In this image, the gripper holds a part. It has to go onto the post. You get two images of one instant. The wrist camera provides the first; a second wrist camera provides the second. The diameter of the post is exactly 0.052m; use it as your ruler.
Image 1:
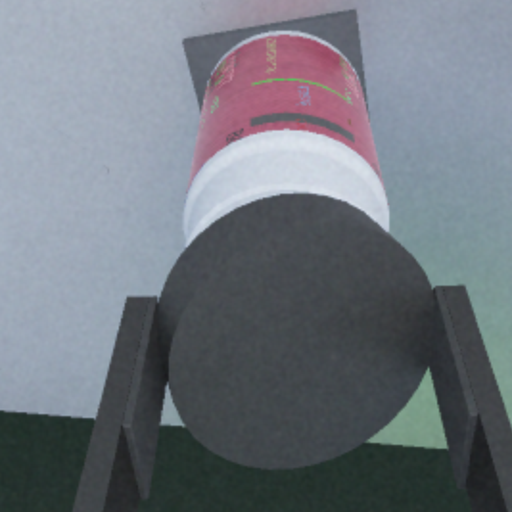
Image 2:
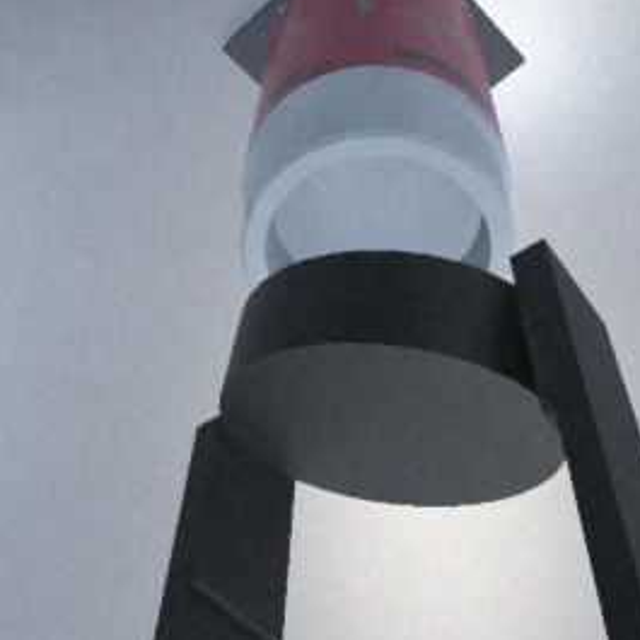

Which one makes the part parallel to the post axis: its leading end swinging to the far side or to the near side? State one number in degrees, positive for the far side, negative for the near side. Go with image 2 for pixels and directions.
18

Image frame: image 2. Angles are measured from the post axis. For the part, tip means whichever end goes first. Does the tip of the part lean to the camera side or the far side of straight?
It leans to the camera side, by 18°.

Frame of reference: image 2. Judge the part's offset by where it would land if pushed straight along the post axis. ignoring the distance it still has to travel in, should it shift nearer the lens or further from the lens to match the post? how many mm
nearer the lens, 4.9 mm

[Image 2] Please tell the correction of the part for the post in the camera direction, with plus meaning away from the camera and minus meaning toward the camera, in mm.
-4.9 mm

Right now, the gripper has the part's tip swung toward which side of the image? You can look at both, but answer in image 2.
Right

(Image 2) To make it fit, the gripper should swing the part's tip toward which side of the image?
Left

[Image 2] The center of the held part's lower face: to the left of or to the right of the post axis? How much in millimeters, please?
3.9 mm right

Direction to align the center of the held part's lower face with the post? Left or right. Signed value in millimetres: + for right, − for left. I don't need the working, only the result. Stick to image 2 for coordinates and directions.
-3.9
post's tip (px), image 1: (287, 275)
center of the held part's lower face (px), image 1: (285, 313)
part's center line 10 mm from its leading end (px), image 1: (299, 337)
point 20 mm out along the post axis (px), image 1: (288, 330)
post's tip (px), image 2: (378, 255)
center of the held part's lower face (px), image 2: (402, 349)
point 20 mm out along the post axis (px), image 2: (379, 322)
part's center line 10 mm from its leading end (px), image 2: (395, 400)
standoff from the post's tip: 21.4 mm
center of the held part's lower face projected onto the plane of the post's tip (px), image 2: (399, 276)
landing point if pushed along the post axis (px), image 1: (284, 255)
